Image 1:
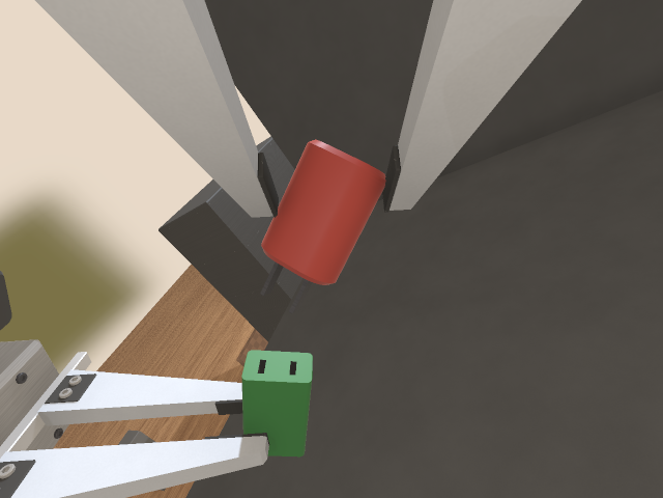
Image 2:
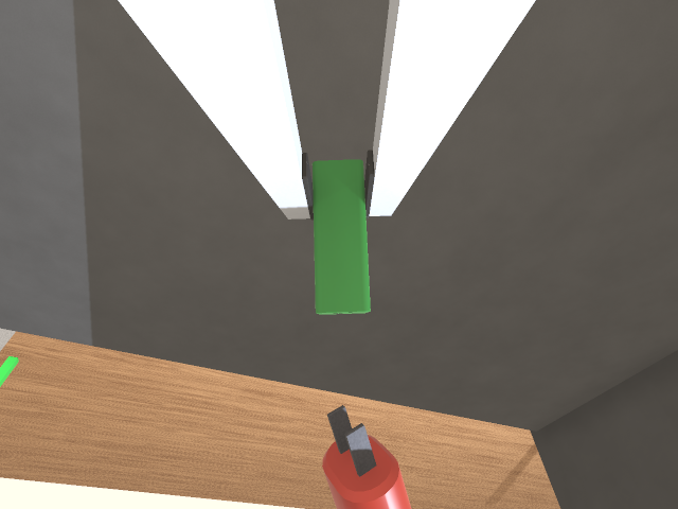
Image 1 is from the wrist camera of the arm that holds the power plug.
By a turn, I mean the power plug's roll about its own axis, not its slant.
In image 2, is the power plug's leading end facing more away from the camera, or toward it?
Toward
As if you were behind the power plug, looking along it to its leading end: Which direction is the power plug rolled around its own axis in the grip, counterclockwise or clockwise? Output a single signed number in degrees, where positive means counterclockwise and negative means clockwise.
-19
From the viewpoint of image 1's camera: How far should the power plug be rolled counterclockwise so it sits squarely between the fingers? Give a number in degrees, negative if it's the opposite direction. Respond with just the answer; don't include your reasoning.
19
